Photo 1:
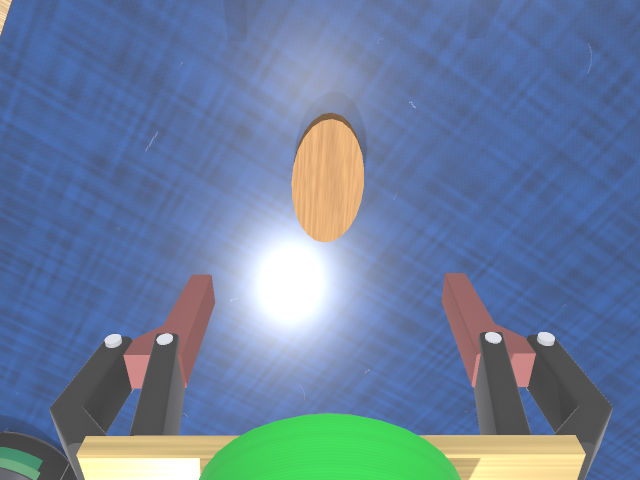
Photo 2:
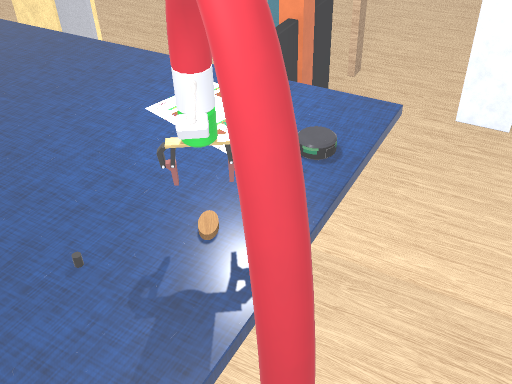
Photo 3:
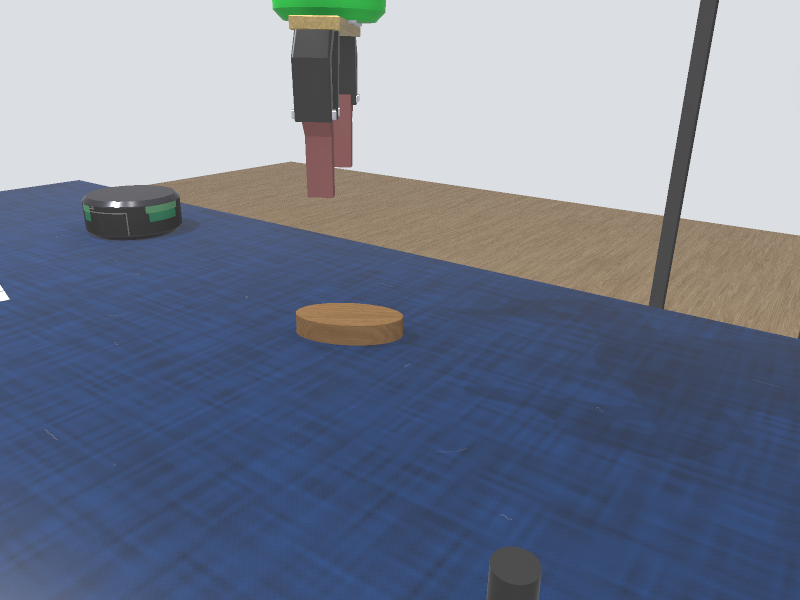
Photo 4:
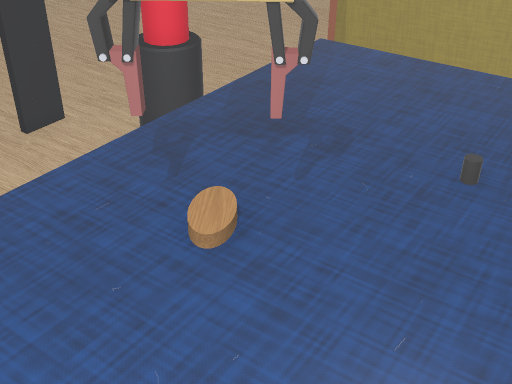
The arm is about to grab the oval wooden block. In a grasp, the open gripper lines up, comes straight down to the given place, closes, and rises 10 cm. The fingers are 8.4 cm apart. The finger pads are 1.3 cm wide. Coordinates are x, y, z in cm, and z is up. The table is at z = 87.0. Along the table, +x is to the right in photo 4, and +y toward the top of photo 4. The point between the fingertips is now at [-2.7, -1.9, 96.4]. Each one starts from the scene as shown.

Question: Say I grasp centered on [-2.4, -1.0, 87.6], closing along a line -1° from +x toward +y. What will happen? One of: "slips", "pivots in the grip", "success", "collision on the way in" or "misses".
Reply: success

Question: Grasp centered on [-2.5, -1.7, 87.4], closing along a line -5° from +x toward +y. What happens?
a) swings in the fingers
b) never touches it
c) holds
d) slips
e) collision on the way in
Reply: c

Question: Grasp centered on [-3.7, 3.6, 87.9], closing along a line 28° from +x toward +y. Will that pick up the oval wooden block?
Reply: No.

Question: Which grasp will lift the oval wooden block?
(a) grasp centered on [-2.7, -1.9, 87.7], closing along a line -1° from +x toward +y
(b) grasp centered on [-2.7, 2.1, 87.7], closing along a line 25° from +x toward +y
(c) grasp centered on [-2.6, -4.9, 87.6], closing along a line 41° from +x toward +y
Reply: (a)

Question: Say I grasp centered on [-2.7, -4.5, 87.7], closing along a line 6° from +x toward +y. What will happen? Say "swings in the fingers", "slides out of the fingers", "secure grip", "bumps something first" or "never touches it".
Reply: slides out of the fingers

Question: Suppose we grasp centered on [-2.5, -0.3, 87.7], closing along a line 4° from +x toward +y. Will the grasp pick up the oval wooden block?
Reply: Yes.

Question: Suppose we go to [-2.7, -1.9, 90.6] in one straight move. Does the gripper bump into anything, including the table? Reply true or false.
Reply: false

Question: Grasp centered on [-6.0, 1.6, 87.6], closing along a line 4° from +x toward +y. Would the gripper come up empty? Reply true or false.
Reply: true

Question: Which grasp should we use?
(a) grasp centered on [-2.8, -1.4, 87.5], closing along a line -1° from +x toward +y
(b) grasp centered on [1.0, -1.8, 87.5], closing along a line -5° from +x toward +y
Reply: (a)

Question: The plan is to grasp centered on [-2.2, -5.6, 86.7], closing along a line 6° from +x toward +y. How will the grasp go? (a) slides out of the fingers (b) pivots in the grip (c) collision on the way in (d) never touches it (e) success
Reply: c

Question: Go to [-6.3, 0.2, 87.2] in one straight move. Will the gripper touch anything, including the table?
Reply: Yes.

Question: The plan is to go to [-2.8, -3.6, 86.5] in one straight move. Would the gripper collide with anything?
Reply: Yes
